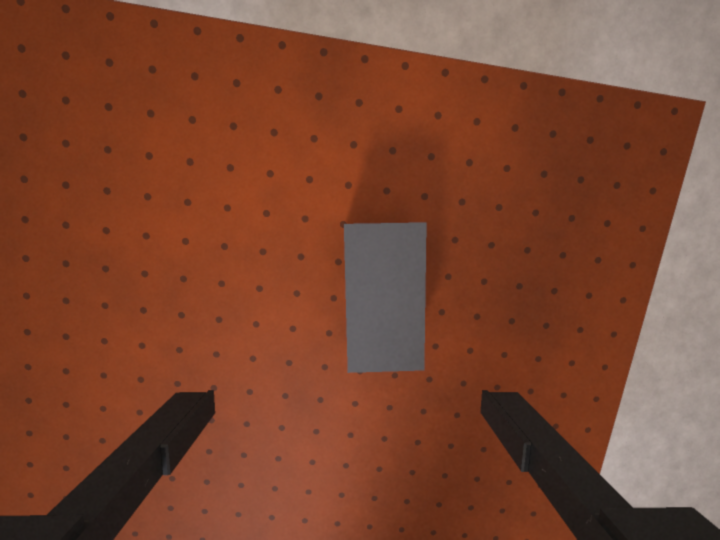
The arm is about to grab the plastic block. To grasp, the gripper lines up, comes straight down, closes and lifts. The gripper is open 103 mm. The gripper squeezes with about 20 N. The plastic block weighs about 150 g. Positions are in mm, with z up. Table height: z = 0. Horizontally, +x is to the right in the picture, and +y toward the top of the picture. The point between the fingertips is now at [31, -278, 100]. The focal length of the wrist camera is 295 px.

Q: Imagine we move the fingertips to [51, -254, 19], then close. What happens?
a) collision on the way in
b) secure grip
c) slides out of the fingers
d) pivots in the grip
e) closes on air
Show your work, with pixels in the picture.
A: Open fingertips: [302, 293] and [460, 294]
Their height above the table: 19 mm
Way in: clear.
The fingers overlap it by 20 mm from their tips.
Width at the pads: 46 mm
Once gripped, the pads press on it head-on.
Weight: about 150 g
Center of mass: [382, 292], 2 mm horizontally from the middle of where it's gripped
The pads can hold that.
Answer: b
